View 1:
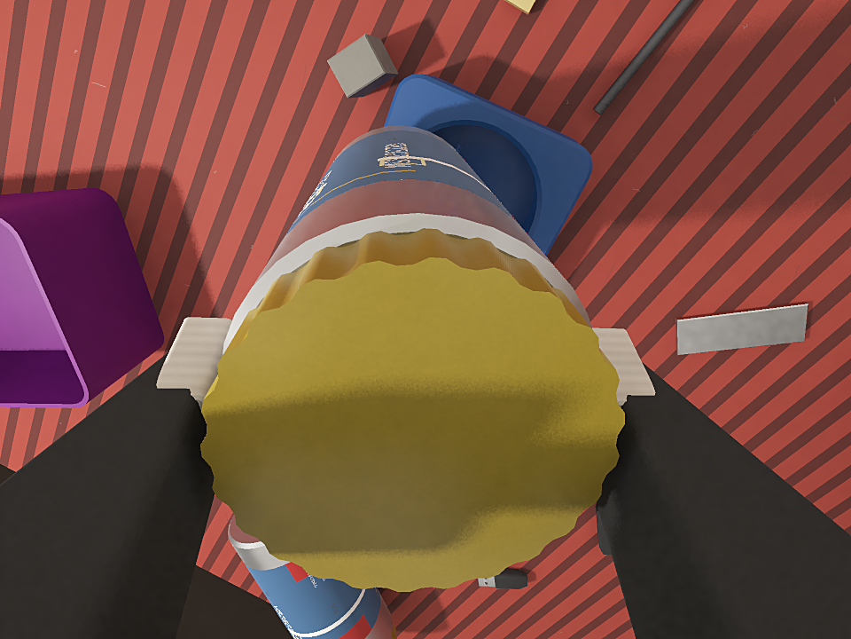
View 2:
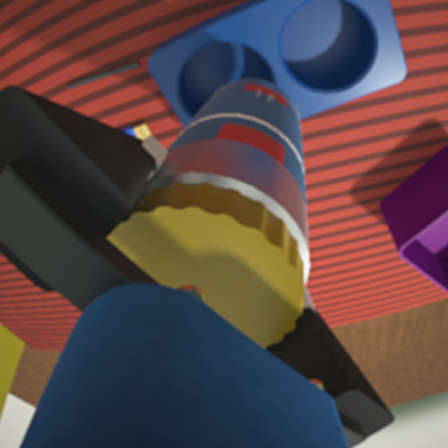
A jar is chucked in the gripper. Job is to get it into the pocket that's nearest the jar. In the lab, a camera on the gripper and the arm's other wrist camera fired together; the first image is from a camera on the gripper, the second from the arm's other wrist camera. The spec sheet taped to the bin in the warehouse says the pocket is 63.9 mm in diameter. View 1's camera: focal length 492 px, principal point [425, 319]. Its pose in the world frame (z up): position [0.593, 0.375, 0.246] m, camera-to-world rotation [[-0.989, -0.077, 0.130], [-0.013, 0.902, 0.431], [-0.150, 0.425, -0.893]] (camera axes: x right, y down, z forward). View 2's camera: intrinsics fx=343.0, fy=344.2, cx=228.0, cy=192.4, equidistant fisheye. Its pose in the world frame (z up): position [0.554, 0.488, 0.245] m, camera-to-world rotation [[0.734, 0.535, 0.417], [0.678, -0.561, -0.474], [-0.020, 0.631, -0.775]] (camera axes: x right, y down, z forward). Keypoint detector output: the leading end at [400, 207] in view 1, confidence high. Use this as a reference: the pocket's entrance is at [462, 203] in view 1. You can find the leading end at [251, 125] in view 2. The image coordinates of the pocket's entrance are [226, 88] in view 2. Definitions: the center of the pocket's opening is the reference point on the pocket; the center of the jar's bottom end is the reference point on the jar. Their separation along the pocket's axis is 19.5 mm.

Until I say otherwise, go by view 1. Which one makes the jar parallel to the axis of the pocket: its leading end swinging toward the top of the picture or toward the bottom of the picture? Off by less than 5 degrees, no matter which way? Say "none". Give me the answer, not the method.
none

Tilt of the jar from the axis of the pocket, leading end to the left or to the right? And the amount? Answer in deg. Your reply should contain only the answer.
12.2 degrees left

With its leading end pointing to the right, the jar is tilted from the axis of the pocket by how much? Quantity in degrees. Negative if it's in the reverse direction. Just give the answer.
-12.2

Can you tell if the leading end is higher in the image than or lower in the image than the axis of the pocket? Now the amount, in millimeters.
1.7 mm higher
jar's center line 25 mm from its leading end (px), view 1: [401, 224]
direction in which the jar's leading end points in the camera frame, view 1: [-0.06, -0.45, 0.89]
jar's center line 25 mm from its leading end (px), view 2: [247, 139]
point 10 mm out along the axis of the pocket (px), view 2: [225, 94]
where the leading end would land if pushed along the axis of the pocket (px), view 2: [250, 112]
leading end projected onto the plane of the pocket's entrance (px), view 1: [408, 197]

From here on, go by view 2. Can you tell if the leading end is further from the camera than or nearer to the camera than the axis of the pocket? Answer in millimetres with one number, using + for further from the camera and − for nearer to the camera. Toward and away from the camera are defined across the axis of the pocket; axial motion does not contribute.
17.7

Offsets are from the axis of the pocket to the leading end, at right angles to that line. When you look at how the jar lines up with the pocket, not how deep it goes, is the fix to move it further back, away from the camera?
No
